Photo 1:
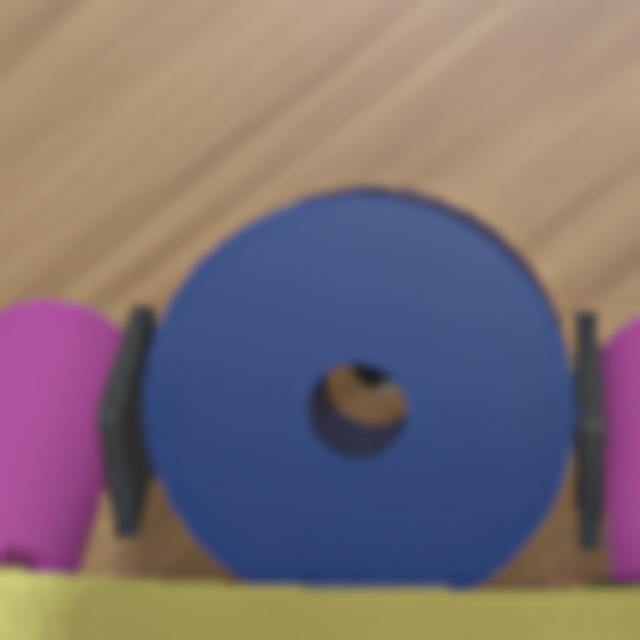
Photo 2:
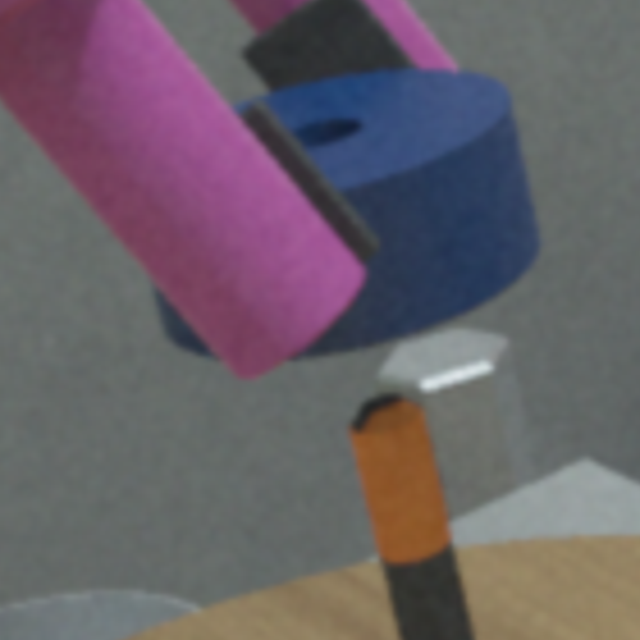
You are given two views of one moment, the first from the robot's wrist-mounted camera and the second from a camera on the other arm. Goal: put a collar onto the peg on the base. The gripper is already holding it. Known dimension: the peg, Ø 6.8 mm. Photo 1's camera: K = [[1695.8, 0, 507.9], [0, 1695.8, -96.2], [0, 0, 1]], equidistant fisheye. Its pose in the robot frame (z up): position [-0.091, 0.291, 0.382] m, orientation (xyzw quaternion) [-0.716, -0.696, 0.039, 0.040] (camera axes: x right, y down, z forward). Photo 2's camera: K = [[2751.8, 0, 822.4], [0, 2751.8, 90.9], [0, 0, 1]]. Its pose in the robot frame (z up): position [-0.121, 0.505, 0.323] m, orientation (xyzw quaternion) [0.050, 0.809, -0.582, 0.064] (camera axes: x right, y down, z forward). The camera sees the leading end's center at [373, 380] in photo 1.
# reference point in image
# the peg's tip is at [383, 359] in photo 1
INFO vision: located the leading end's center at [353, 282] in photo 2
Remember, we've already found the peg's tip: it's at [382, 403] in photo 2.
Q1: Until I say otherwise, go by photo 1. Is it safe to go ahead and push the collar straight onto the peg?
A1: Yes. It's lined up and straight, so slide it straight on.

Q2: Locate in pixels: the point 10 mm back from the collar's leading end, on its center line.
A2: [362, 401]

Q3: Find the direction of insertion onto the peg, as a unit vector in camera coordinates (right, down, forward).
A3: [0.00, 0.11, 0.99]

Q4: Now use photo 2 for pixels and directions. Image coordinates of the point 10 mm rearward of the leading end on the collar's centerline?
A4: [329, 177]

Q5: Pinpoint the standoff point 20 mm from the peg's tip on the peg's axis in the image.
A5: [333, 197]

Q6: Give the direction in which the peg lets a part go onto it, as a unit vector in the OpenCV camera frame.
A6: [0.16, 0.94, 0.31]

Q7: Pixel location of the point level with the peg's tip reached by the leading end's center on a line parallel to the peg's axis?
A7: [382, 403]

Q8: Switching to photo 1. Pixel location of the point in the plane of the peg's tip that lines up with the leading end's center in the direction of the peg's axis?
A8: [383, 359]
